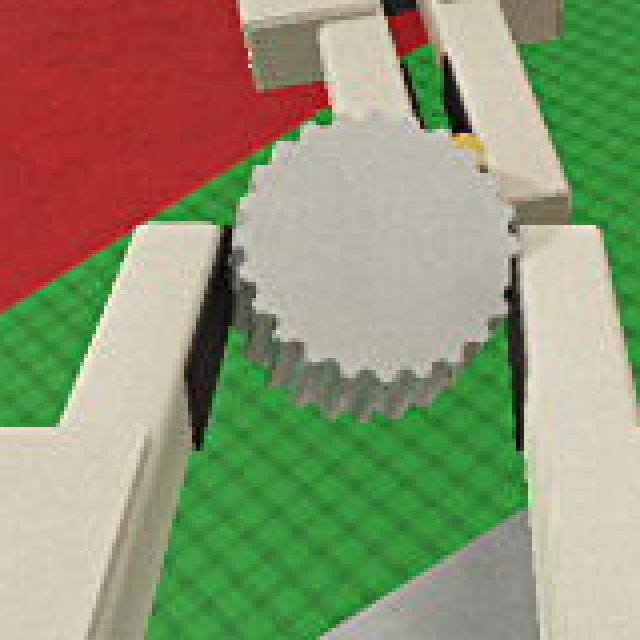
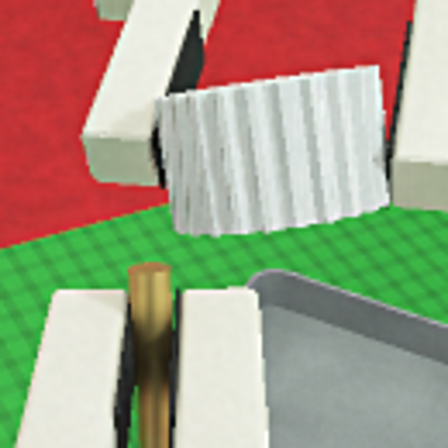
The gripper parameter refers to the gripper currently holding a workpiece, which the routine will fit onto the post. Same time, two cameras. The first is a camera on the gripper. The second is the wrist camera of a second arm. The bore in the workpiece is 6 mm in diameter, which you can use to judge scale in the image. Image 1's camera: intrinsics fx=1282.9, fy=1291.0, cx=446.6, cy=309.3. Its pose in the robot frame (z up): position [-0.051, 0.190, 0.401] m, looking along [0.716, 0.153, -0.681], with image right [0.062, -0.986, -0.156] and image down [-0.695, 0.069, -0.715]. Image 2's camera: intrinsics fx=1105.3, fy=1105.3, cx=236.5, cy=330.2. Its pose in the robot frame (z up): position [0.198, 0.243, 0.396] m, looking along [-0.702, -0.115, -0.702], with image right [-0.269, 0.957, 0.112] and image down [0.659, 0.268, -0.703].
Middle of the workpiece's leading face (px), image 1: [357, 296]
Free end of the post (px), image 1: [465, 151]
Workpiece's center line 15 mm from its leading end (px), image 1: [375, 254]
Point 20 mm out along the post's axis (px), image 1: [480, 70]
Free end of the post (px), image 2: [149, 267]
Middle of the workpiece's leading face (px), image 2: [282, 213]
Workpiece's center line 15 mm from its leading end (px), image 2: [269, 113]
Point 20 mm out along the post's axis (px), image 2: [140, 118]
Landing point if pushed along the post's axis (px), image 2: [283, 229]
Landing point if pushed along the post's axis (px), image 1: [356, 304]
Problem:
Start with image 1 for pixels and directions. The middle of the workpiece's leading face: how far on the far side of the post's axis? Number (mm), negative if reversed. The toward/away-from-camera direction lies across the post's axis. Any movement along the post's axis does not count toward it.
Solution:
-24.4
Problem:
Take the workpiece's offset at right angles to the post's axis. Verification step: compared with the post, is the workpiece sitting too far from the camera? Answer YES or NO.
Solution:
NO
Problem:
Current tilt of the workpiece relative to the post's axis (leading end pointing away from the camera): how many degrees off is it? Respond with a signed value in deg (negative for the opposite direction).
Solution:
2.9
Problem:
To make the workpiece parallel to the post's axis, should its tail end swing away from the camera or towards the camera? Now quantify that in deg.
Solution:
Away, 2.9 degrees
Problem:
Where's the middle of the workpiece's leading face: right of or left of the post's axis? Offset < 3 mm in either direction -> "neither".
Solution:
Left
